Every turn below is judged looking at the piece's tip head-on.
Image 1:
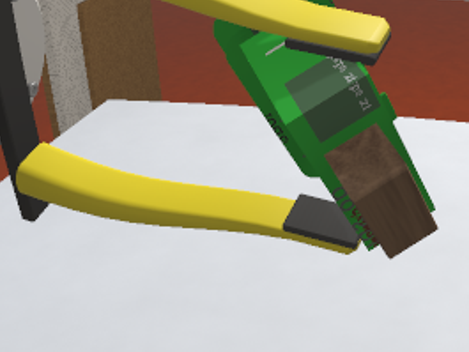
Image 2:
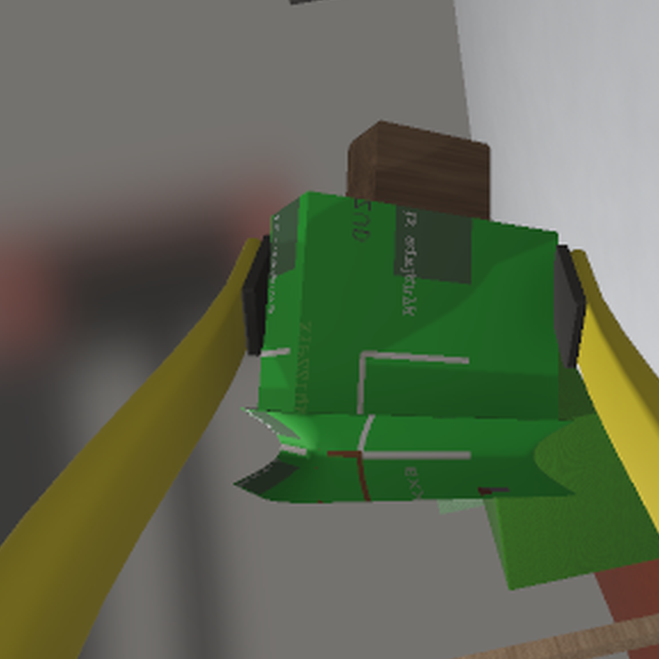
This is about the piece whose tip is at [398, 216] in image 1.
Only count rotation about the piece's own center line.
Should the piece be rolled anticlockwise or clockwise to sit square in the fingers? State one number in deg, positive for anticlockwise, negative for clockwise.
-27
